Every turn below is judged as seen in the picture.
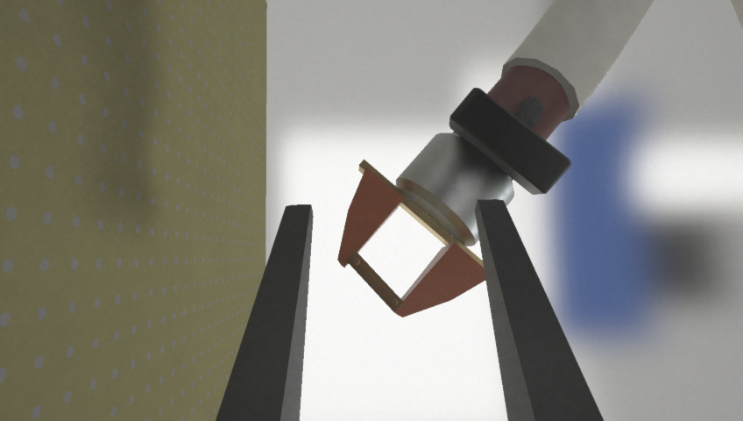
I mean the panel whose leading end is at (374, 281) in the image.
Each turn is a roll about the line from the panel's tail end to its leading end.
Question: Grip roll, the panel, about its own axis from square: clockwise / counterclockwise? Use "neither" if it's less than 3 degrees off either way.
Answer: Clockwise
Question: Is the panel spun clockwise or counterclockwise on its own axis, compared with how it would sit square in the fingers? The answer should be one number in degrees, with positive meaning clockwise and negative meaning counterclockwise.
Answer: 5.6
